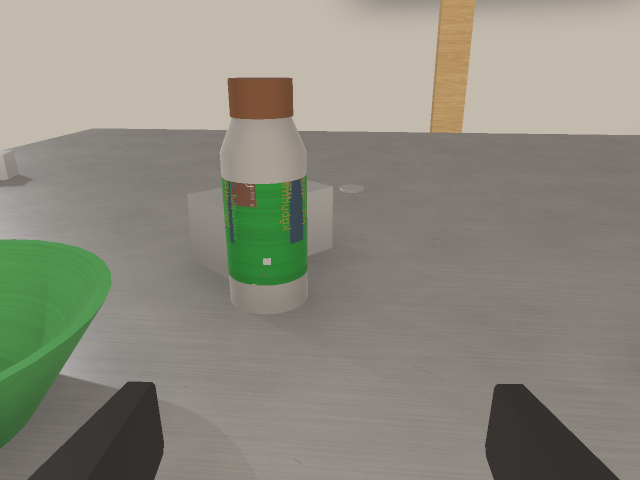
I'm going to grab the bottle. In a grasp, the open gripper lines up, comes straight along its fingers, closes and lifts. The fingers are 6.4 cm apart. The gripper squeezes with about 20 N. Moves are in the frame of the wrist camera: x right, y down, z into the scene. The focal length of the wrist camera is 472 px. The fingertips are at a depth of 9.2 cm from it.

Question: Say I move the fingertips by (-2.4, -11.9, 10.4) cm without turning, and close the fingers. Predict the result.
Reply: The fingers miss it, and close on air.

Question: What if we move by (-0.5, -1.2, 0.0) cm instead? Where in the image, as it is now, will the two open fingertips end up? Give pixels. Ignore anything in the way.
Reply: (133, 352) and (464, 354)
